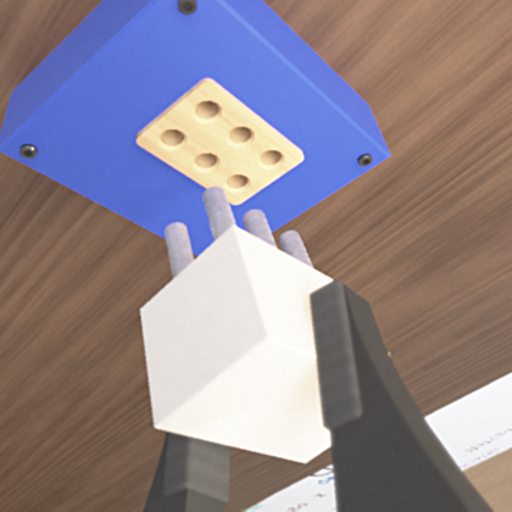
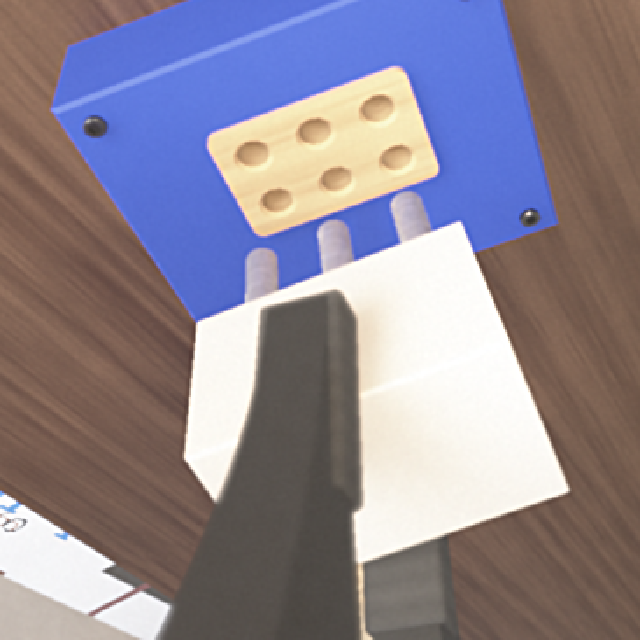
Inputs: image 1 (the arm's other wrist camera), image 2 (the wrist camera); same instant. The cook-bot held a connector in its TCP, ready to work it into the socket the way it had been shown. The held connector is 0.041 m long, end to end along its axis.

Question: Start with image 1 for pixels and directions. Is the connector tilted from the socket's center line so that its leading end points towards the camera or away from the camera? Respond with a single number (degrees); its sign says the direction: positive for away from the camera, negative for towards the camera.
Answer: +5
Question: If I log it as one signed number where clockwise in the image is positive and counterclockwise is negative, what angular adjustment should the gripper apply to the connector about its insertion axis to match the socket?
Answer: 2°
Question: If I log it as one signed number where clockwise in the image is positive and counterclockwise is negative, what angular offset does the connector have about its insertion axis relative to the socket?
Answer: -2°
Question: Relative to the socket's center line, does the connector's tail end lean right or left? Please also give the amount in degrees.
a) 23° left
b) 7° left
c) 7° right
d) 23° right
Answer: c
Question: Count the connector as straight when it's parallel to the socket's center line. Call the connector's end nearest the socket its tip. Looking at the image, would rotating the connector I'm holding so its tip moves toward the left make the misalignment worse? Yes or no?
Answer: Yes
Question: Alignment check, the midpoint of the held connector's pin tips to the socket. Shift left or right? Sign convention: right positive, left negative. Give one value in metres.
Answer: +0.0001
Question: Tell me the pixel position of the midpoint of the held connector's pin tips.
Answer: (234, 234)
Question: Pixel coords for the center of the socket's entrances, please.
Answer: (223, 150)
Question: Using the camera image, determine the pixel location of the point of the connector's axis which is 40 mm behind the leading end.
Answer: (288, 404)
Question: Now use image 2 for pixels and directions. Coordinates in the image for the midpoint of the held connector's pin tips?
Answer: (347, 261)
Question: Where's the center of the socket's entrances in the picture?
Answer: (326, 158)
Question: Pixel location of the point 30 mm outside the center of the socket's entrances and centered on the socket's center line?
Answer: (351, 274)
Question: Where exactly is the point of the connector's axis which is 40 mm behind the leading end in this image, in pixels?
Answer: (383, 470)
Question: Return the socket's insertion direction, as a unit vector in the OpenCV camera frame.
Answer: [-0.12, -0.56, 0.82]
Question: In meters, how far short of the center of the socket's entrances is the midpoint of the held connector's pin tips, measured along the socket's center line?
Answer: 0.0271 m
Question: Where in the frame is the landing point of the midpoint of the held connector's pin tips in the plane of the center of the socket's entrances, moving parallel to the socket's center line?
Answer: (326, 159)
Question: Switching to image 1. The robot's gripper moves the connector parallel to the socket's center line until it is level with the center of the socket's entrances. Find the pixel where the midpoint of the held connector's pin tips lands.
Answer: (222, 150)
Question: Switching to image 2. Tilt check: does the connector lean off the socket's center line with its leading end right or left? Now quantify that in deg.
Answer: right, 1°
